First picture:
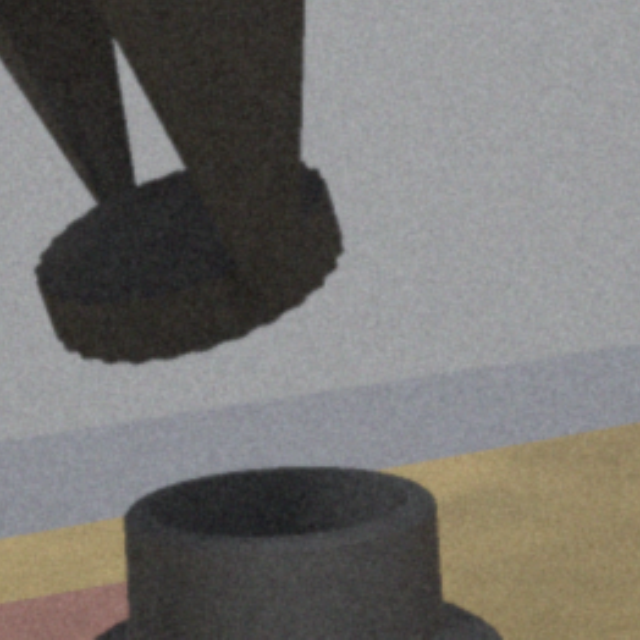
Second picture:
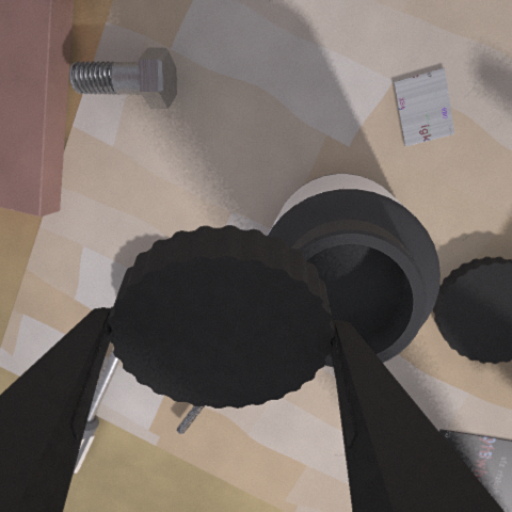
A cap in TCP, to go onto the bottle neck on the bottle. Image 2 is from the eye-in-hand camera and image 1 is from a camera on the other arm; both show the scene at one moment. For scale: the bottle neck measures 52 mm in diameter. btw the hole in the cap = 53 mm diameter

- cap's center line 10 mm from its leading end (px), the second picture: [222, 338]
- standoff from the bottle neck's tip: 33.4 mm
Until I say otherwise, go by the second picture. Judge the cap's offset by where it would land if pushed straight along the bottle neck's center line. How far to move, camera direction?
4.2 mm away from the camera.
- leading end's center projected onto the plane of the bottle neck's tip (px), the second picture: [245, 274]
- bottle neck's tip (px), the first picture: [279, 501]
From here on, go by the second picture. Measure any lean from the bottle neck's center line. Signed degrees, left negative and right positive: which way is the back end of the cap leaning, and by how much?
+11.2°
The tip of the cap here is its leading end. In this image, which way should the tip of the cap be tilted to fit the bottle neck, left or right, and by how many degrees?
Right, 11.2 degrees
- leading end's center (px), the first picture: [198, 280]
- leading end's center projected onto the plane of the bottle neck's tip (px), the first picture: [208, 458]
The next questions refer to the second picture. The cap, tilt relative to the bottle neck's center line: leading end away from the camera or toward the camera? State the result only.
toward
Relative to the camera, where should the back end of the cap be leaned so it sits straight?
Toward the camera
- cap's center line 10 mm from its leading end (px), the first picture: [183, 234]
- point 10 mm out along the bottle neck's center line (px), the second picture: [351, 315]
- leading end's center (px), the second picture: [224, 310]
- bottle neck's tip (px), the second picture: [349, 303]
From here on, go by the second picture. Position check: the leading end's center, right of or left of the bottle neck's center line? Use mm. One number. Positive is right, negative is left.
-37.4
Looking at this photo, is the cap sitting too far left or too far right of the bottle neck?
It's sitting too far left.
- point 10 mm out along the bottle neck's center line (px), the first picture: [275, 440]
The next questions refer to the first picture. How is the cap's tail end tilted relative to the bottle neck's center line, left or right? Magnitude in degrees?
13.7° left
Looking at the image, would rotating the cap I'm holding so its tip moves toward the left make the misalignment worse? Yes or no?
No
